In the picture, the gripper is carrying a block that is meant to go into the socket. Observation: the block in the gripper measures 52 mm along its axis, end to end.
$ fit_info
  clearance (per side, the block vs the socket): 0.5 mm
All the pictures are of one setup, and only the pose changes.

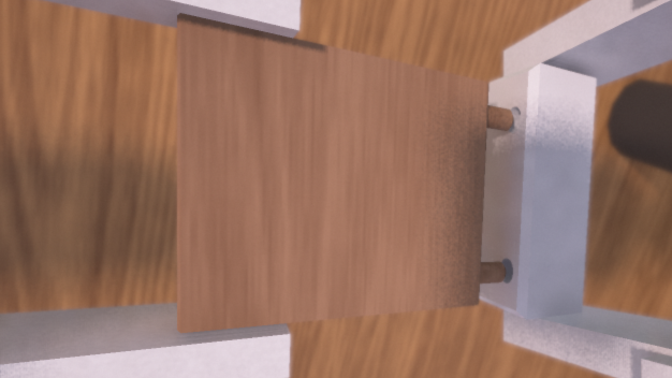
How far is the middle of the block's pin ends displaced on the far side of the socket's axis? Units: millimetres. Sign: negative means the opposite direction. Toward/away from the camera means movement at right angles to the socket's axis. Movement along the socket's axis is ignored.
0
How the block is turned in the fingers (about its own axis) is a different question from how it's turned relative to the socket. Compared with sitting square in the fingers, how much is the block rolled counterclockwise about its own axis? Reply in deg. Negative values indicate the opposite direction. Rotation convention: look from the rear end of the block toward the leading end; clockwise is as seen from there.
5
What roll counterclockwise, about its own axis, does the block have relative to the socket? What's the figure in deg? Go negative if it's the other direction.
0

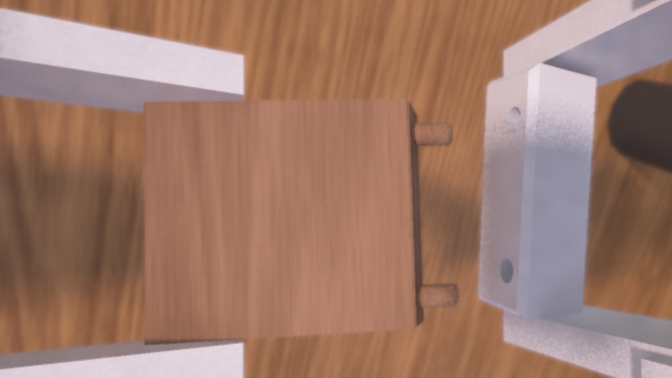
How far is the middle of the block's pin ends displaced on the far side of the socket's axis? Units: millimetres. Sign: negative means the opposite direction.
0
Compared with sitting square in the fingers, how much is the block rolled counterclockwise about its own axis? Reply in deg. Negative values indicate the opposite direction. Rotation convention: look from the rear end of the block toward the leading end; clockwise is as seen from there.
0
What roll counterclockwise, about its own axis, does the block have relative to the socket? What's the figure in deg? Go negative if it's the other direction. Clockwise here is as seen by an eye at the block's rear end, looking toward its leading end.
9

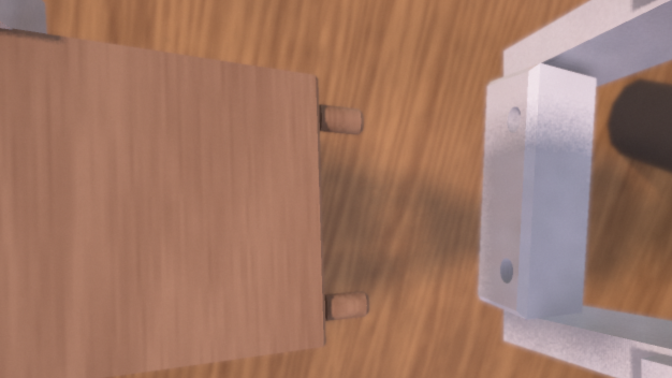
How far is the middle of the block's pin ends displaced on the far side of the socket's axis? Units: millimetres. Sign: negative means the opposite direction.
0
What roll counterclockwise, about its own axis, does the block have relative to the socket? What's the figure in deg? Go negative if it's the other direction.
7

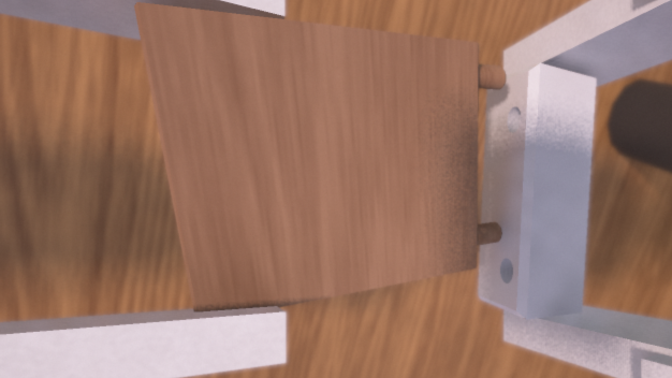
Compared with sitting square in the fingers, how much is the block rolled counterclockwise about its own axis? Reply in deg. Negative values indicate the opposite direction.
-19
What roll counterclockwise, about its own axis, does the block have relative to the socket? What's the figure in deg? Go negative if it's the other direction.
-11

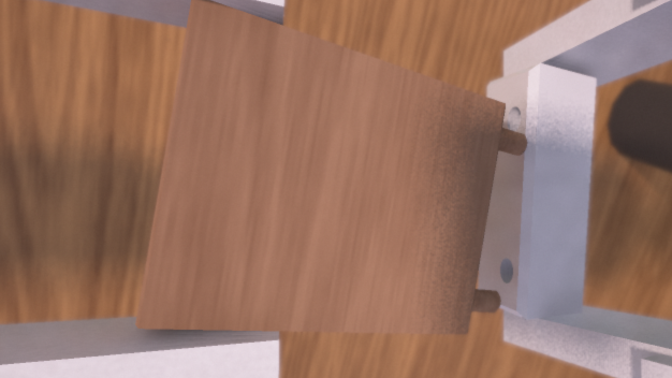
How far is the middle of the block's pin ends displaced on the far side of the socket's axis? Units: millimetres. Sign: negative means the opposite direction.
-4
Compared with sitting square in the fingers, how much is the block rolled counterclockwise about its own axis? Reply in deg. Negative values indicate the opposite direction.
0
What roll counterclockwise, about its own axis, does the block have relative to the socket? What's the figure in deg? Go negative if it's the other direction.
0

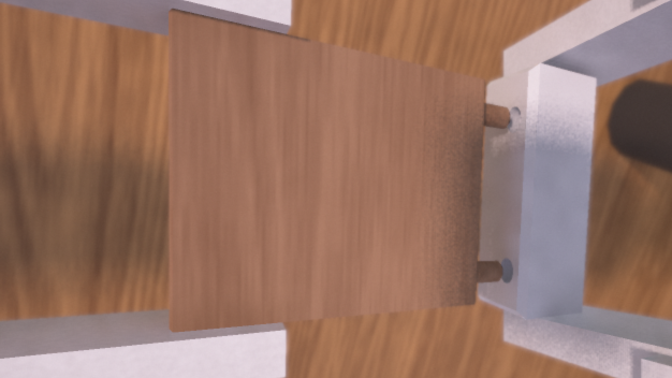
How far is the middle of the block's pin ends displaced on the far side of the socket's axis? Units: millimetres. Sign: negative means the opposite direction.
0
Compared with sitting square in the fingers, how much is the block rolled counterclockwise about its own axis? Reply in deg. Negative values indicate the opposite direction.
0
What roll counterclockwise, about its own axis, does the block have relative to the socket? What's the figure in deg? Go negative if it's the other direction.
0

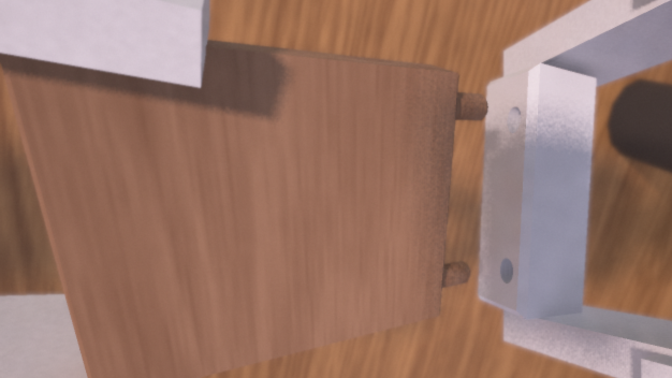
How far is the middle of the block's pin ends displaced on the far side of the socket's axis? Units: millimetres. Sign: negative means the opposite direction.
-7
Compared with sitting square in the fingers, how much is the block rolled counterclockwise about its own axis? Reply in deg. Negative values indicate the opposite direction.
13
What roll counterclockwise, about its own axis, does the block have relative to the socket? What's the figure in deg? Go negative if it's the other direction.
-18

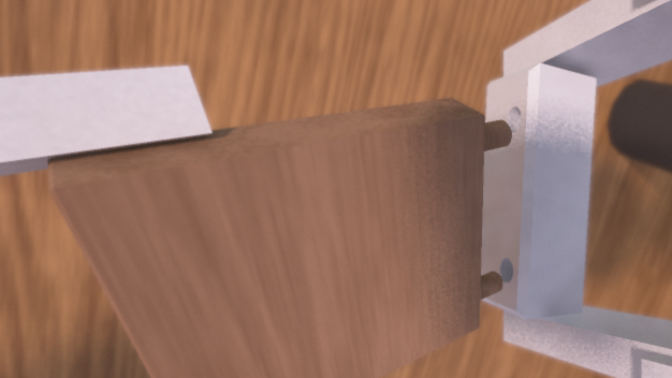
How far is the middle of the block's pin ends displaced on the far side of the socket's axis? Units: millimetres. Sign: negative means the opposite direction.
-9
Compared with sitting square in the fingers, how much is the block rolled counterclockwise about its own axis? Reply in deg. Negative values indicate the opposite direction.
-24
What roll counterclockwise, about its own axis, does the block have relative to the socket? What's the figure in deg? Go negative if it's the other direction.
-24
